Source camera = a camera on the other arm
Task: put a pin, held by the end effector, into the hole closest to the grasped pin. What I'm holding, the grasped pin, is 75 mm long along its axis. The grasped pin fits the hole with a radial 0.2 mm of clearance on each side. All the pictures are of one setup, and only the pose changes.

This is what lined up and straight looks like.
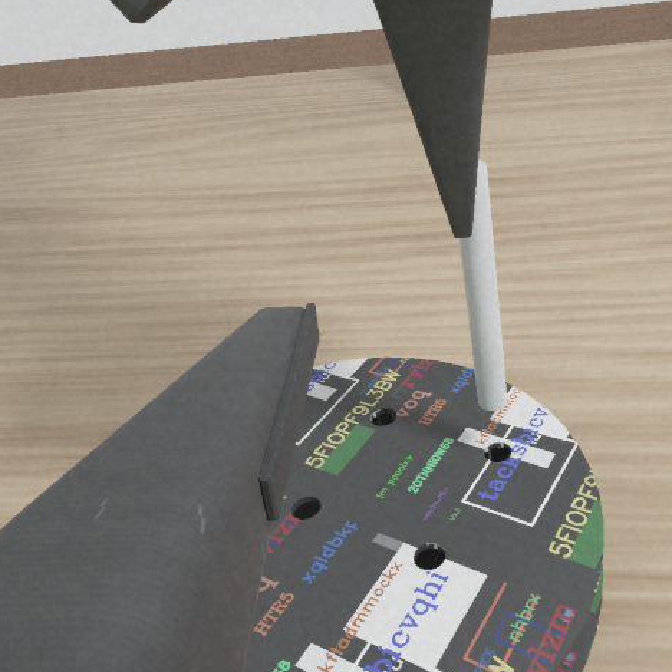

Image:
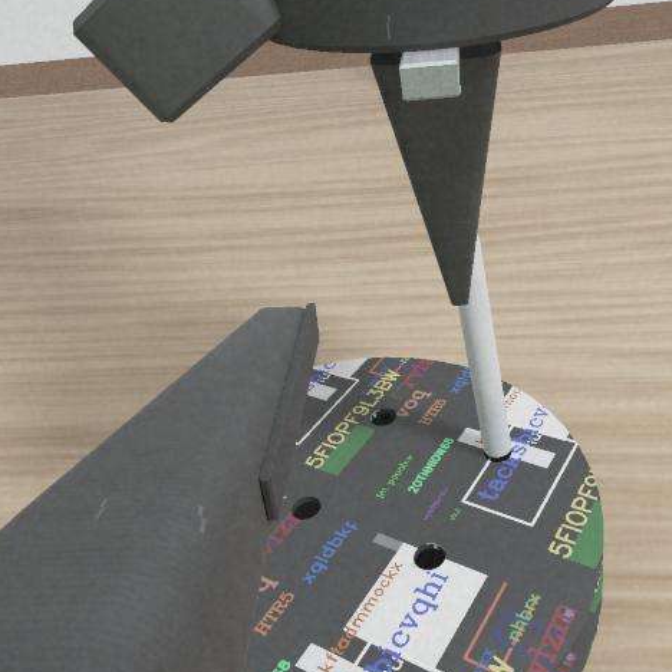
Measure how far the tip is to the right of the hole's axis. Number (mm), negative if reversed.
0
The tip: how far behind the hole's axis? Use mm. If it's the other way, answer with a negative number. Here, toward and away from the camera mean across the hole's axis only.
0
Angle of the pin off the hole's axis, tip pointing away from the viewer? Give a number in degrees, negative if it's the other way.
-1
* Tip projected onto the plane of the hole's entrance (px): (498, 452)
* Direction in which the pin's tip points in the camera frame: [0.16, 0.80, 0.58]

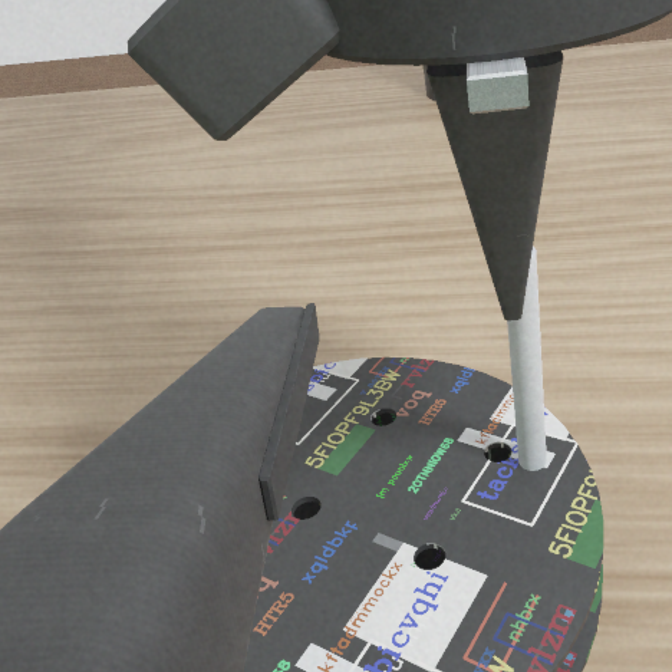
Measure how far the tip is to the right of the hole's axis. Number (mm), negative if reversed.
11
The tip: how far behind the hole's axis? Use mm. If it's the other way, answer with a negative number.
-5
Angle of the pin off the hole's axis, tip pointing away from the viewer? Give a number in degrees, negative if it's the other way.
1
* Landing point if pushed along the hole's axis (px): (532, 460)
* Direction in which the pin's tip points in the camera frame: [0.12, 0.79, 0.60]

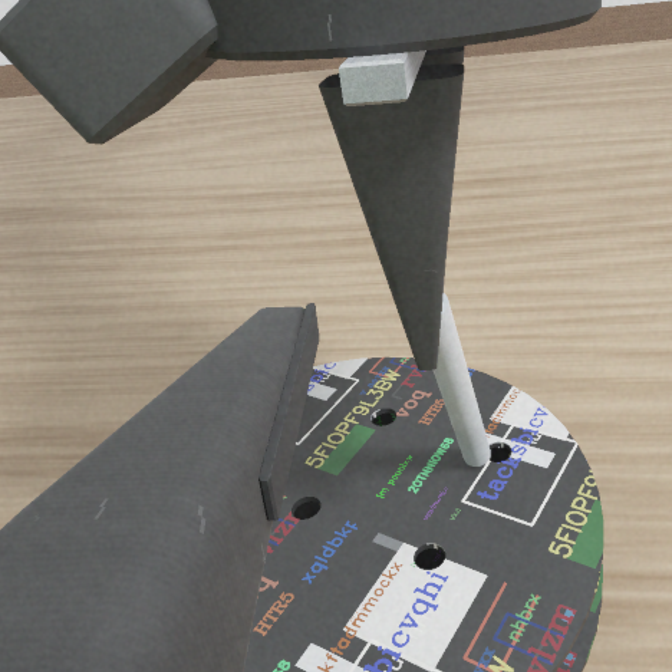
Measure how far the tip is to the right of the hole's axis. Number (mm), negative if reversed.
-7
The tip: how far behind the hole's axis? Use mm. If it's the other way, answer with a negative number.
-3
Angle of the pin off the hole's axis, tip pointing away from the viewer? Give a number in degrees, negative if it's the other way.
17
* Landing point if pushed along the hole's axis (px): (477, 461)
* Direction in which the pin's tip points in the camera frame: [0.18, 0.58, 0.79]

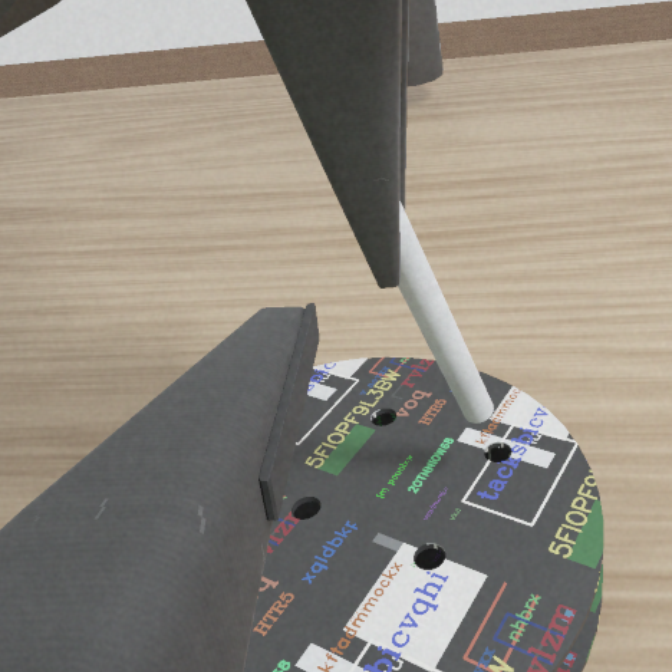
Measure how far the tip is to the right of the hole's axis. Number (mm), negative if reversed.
-4
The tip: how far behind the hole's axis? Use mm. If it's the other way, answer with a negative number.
-11
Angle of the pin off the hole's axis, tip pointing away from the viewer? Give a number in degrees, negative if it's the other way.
11
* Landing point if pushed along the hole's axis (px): (487, 479)
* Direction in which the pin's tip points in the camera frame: [0.31, 0.63, 0.72]

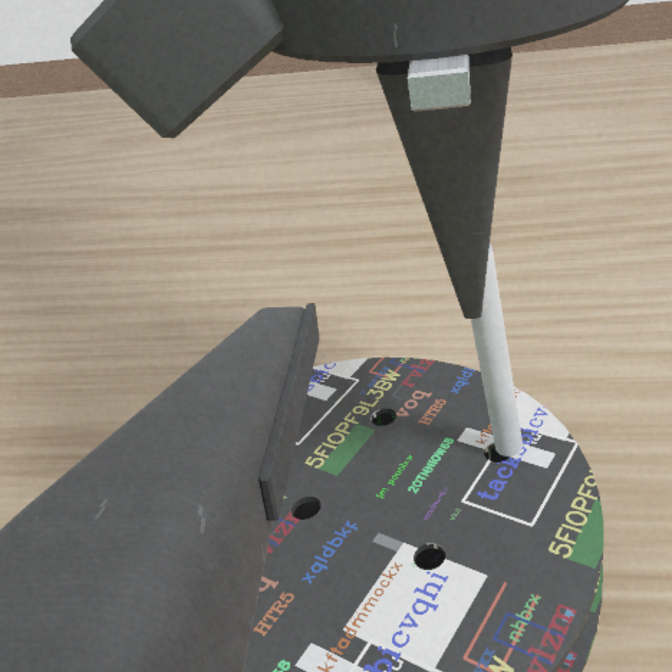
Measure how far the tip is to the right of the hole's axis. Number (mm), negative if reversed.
4
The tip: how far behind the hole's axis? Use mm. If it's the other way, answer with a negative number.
0
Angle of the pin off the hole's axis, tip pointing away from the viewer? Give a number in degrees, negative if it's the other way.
5
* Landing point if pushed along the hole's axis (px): (509, 450)
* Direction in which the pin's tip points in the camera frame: [0.17, 0.74, 0.65]

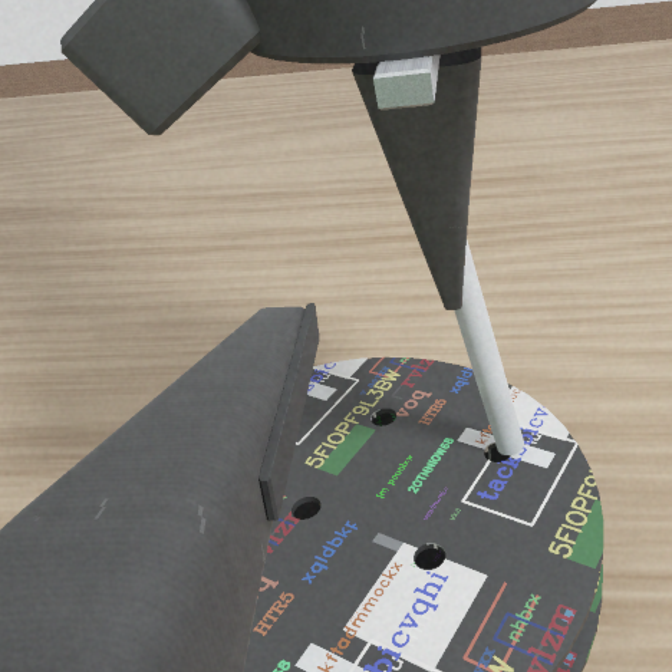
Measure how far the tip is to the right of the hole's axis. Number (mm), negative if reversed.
4
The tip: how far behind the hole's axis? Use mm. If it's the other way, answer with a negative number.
1
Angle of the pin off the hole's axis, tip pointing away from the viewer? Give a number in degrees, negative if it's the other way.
0
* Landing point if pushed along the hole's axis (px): (510, 448)
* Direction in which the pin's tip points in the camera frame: [0.26, 0.77, 0.58]

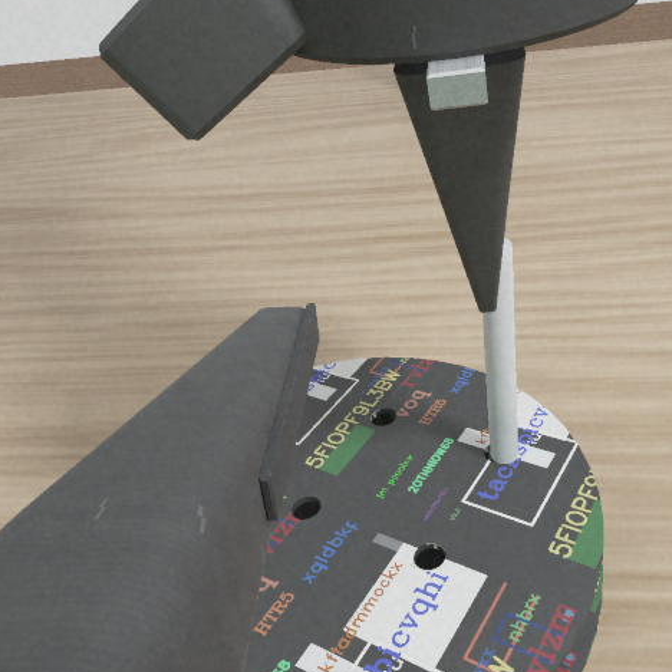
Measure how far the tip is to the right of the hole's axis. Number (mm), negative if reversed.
2
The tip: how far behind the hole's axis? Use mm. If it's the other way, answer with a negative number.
-1
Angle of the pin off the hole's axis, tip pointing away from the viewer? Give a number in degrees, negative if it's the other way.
0
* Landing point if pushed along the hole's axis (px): (504, 454)
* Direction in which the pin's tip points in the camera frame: [0.08, 0.80, 0.60]
